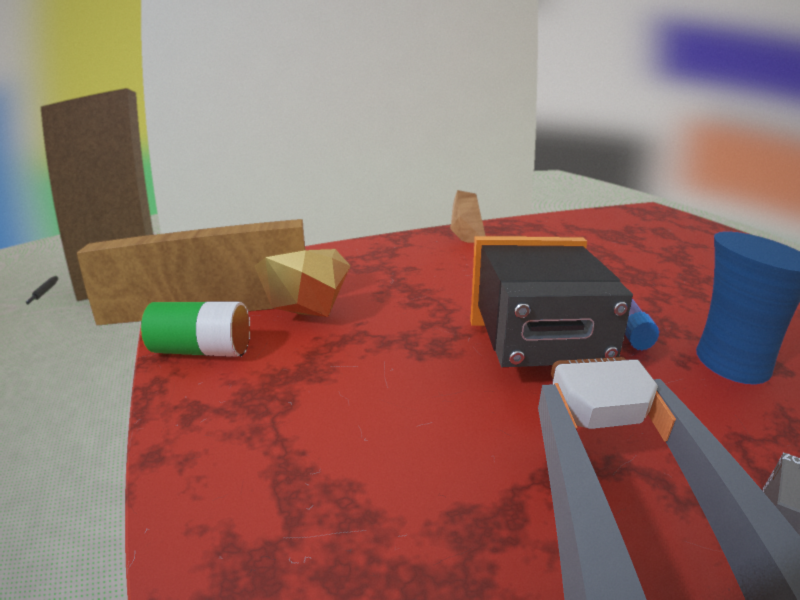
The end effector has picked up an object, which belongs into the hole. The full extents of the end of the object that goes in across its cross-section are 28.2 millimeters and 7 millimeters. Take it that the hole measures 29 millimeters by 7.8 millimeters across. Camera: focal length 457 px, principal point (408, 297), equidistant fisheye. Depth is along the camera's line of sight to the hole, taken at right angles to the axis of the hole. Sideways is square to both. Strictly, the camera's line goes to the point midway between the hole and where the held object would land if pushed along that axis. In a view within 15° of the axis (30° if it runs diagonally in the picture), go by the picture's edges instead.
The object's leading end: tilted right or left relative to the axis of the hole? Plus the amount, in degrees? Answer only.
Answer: 0.0°
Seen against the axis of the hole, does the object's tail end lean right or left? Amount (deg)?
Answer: 0.0°
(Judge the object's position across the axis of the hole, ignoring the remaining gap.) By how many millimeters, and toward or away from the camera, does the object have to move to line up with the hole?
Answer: 3.0 mm toward the camera.
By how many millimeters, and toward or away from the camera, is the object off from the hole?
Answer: 3.0 mm away from the camera.
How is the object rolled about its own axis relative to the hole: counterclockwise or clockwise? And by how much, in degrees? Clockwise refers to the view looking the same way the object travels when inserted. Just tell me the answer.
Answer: 0.0°
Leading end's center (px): (589, 367)
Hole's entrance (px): (558, 329)
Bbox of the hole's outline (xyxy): [523, 319, 592, 339]
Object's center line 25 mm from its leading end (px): (616, 411)
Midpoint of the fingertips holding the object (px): (600, 391)
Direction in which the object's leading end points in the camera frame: [-0.02, -0.42, 0.91]
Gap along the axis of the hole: 25.7 mm
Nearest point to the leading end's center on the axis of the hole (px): (580, 365)
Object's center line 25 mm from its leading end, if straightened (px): (616, 411)
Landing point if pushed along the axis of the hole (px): (566, 331)
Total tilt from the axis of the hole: 0.1°
